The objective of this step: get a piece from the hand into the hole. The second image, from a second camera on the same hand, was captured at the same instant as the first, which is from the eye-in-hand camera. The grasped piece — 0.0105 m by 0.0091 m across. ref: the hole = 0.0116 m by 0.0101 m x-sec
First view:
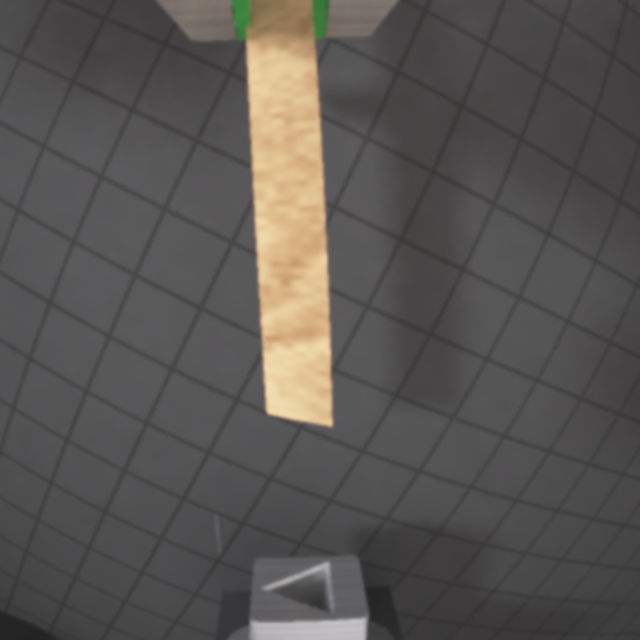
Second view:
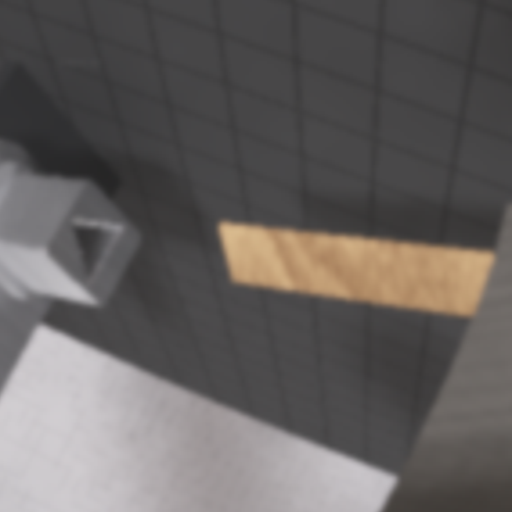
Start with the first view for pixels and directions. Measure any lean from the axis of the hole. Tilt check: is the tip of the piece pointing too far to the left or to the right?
right

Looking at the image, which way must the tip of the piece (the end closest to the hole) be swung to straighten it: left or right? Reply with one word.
left

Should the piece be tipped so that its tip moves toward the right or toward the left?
Its tip should move toward the left.

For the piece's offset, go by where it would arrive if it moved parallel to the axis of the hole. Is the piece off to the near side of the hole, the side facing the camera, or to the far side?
far

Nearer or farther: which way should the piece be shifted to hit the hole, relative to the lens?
Nearer
